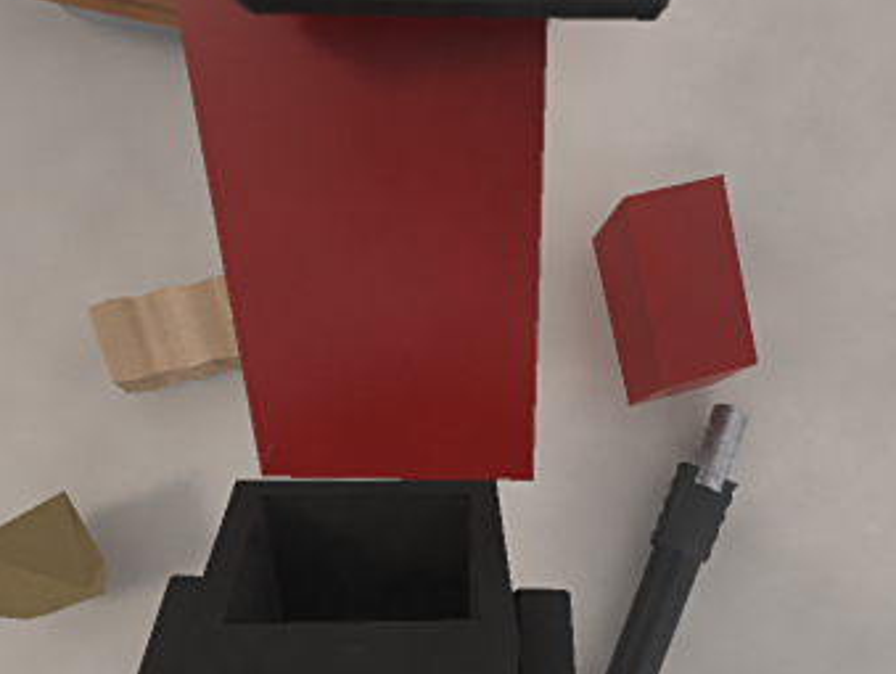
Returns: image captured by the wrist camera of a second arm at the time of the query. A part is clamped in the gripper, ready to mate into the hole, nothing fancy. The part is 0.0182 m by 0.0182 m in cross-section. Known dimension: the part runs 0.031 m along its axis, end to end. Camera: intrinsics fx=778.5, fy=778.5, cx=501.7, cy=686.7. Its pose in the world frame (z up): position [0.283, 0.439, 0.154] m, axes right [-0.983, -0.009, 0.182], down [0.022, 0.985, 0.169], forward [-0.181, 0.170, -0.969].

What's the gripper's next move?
Swing the part's rear end 7° toward the camera, pivoting on its tip. Roll it 5° counterclockwise, as seen from its rear end. Move the part 4.6 mm left and 1.8 mm toward the camera. Then push it straight in.
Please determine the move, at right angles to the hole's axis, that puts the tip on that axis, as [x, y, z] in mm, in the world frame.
[4.6, 1.2, 1.3]
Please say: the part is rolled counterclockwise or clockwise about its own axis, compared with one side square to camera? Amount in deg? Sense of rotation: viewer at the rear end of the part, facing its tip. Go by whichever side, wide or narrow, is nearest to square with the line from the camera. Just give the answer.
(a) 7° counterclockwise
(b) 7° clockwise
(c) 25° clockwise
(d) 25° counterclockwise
b
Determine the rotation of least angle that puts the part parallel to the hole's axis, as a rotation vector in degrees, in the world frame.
[-7, -1, 0]
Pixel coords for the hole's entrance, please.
(360, 550)
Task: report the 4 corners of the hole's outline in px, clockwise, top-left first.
(261, 493), (469, 493), (481, 619), (222, 624)
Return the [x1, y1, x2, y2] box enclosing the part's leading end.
[261, 398, 533, 480]
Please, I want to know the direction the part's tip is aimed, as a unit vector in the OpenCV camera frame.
[-0.01, 0.81, 0.59]
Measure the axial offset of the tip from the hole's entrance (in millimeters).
9.0 mm
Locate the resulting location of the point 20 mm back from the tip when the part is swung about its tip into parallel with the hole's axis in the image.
(398, 109)
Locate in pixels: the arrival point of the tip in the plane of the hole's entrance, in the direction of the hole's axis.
(416, 536)
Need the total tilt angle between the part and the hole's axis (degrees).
7°
